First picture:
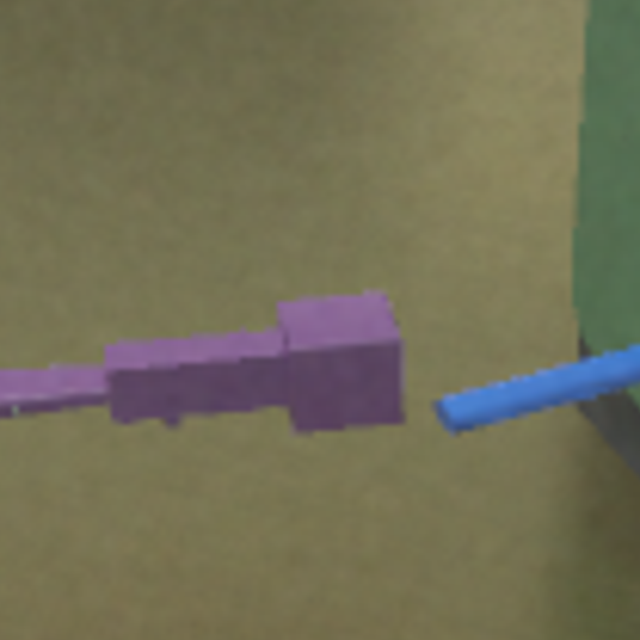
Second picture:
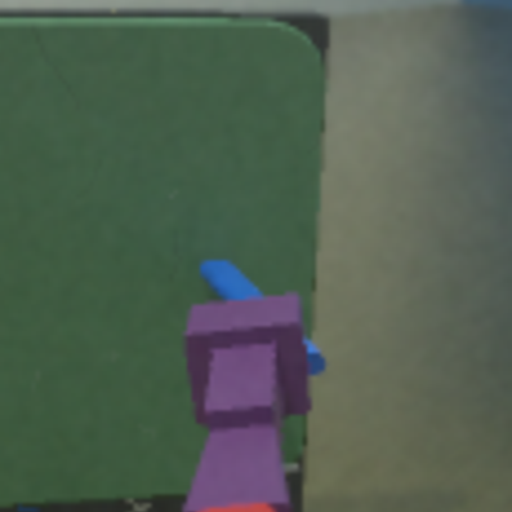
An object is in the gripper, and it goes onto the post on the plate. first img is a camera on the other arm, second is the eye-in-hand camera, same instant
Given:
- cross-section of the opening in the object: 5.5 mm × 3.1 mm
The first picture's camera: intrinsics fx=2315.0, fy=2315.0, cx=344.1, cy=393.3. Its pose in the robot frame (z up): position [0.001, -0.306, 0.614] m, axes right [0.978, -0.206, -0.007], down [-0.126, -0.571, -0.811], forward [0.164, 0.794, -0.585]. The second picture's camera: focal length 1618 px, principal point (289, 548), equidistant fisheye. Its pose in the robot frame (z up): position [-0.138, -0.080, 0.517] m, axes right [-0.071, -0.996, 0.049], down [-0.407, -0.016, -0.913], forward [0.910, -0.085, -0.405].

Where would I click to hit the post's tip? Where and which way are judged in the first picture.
(444, 417)
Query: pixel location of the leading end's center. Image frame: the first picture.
(394, 356)
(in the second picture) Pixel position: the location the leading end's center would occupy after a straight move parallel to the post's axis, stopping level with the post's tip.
(245, 336)
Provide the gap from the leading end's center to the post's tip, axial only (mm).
2.5 mm
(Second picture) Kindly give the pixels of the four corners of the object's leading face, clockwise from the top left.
(189, 304), (300, 292), (310, 378), (201, 390)
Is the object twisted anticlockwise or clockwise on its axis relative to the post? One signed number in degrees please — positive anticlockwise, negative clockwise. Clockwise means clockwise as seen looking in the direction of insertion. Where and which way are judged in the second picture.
9
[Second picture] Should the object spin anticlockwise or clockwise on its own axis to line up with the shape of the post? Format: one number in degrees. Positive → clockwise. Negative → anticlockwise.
9
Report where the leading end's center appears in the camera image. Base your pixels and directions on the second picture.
(250, 341)
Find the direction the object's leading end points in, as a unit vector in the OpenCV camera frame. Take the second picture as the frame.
[0.00, -0.42, 0.91]
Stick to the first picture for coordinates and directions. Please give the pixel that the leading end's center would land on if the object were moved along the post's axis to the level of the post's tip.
(414, 351)
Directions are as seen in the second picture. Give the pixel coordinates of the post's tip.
(306, 364)
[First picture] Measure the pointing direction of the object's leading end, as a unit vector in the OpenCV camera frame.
[0.99, -0.10, 0.10]
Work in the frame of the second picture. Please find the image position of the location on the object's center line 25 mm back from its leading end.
(245, 410)
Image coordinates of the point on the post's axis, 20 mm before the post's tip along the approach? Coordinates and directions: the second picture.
(355, 416)
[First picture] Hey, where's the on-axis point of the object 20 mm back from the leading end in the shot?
(223, 373)
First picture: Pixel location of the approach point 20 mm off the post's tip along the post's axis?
(283, 460)
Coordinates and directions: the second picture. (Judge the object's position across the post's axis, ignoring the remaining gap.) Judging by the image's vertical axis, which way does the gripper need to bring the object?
Down
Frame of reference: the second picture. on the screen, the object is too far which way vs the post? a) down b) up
b
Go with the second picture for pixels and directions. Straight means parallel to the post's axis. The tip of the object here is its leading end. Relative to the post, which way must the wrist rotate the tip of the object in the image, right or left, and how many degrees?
Left, 16 degrees
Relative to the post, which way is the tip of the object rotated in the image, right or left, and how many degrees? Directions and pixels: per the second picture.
Right, 16 degrees
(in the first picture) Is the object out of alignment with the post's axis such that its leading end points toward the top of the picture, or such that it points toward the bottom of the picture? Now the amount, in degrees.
down, 9°
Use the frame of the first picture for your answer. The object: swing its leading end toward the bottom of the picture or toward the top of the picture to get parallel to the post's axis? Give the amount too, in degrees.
up, 9°
